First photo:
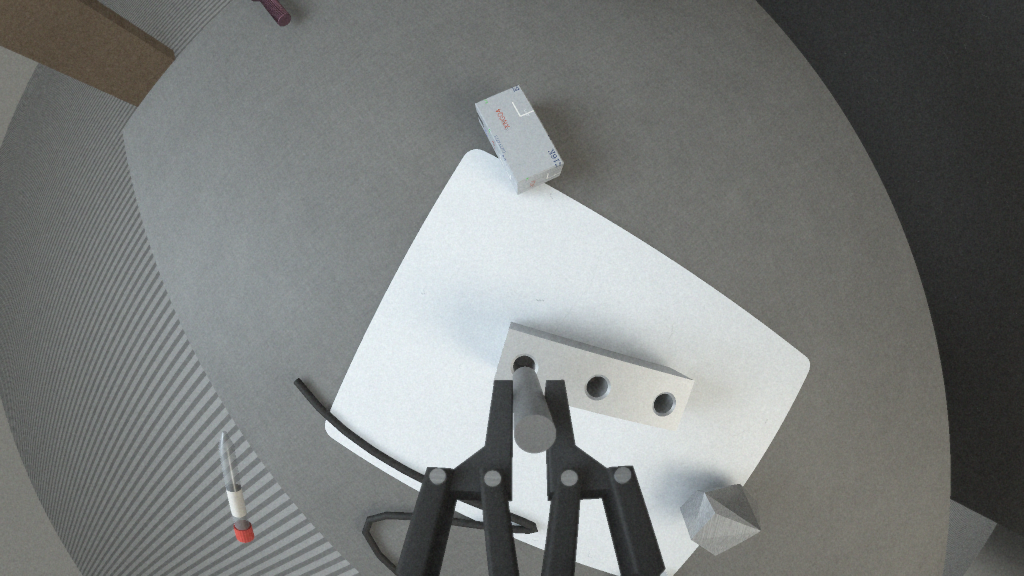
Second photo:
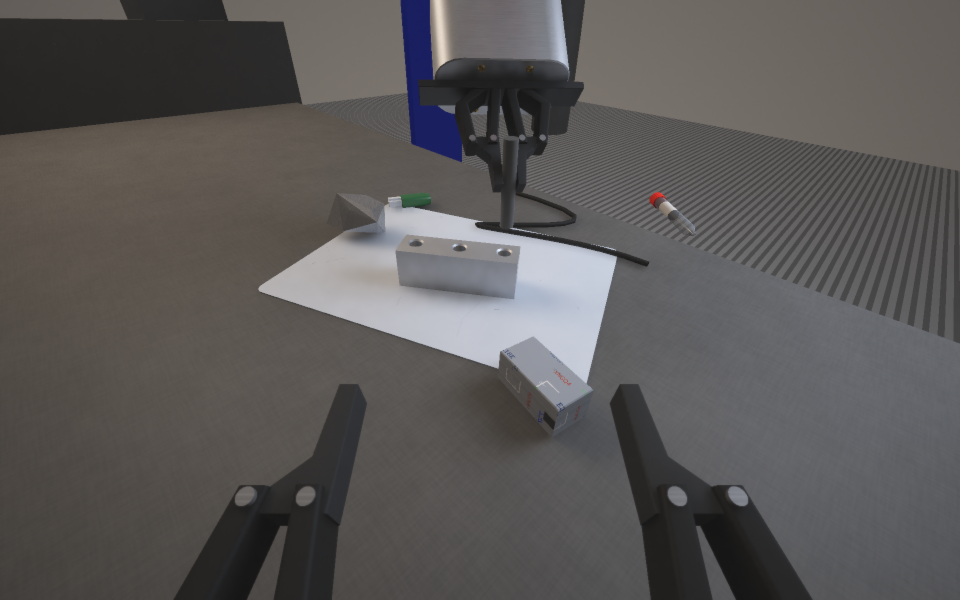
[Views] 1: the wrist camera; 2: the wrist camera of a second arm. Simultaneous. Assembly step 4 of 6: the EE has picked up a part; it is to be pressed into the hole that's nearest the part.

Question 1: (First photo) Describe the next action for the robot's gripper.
It's lined up and straight, so guide it straight in.

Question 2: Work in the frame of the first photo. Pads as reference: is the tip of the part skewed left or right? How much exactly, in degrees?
2° left

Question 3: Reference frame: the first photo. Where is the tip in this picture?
(524, 379)

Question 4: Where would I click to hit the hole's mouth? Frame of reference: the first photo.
(524, 367)

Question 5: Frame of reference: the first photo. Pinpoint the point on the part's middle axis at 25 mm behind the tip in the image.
(527, 394)

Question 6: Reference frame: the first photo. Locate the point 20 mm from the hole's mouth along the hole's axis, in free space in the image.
(524, 377)

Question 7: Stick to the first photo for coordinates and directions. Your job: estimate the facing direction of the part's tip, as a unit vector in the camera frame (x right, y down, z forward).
[-0.03, 0.00, 1.00]

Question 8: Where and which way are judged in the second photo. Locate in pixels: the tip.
(506, 225)

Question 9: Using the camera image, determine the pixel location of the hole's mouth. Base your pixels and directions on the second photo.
(504, 252)

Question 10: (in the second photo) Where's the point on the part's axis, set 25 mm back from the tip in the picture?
(508, 195)

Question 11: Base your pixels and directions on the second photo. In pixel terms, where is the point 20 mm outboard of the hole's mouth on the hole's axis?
(506, 230)

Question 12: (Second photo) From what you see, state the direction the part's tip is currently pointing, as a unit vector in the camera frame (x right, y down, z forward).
[-0.01, 0.78, 0.63]

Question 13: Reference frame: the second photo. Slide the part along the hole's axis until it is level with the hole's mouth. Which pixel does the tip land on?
(504, 252)

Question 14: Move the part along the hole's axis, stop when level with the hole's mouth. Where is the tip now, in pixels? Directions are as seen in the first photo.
(524, 367)
